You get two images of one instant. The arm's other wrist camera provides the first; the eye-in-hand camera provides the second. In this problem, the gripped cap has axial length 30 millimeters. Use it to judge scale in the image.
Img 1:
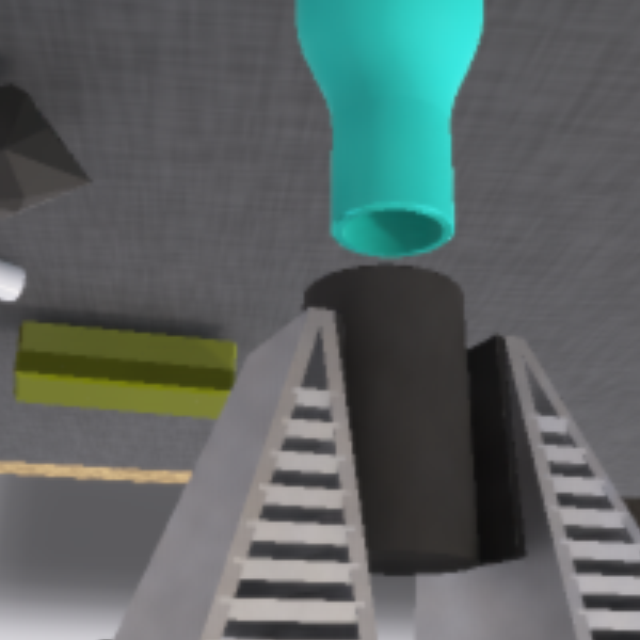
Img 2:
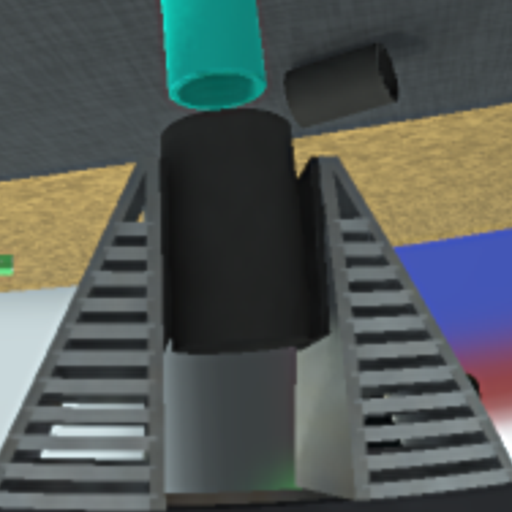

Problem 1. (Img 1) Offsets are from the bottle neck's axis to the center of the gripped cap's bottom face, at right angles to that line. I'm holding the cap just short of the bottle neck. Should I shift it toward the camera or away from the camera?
I should shift it toward the camera.
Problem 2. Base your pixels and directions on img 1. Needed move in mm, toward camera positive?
1.7 mm
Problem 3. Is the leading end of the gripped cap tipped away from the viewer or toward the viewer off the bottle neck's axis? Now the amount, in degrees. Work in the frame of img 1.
0°
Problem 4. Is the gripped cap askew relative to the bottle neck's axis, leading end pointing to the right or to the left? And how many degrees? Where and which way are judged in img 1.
1° left
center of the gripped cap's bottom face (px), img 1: (382, 295)
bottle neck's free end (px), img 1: (392, 232)
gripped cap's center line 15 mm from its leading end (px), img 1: (385, 424)
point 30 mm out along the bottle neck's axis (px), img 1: (397, 493)
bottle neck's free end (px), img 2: (217, 91)
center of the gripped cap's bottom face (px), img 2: (225, 132)
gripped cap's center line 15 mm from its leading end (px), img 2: (234, 237)
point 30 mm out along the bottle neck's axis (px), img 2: (235, 298)
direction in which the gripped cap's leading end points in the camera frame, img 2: [-0.04, -0.92, 0.39]
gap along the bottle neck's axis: 7.2 mm
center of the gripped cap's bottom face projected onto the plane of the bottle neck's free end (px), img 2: (221, 85)
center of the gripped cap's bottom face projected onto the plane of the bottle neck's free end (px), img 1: (381, 239)
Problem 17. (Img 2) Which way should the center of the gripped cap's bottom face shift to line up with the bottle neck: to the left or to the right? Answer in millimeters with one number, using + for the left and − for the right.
0.6
